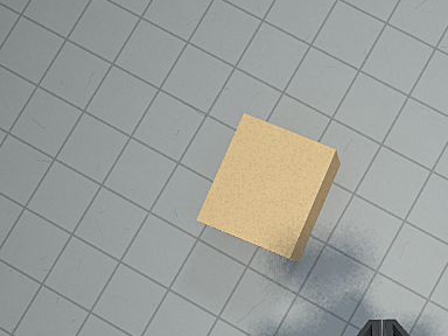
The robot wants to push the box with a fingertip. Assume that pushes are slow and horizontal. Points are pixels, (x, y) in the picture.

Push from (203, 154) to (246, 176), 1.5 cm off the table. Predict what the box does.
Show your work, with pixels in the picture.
In the picture, it goes mostly right.
The center of mass is at (272, 190).
The push's line passes through the center of mass.
Pushing right, through the center of mass, slides it with almost no turn.
Answer: It slides along with almost no turn.
